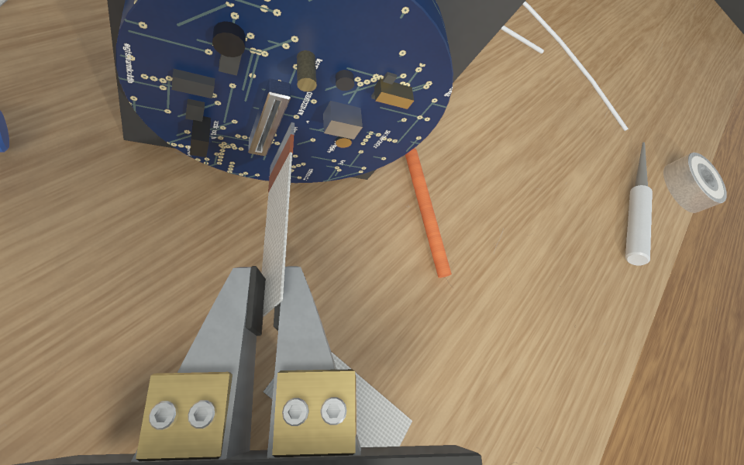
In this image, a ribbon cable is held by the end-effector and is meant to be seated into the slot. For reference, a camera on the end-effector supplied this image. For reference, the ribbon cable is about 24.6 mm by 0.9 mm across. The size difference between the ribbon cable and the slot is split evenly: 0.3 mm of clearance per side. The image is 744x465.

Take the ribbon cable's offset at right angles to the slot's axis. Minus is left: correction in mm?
-4.1 mm

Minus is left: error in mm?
4.1 mm

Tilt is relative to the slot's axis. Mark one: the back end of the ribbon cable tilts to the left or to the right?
left

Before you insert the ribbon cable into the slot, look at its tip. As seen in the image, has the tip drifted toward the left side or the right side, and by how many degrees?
The right side, 4 degrees

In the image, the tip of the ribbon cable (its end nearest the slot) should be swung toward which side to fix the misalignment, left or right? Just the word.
left

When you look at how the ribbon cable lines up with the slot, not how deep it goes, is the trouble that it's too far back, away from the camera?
Yes

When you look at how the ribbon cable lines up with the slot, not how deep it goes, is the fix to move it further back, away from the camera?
No

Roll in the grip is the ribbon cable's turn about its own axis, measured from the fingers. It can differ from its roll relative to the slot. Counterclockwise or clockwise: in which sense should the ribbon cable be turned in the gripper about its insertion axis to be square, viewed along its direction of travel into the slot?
Counterclockwise

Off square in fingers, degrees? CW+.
+25°
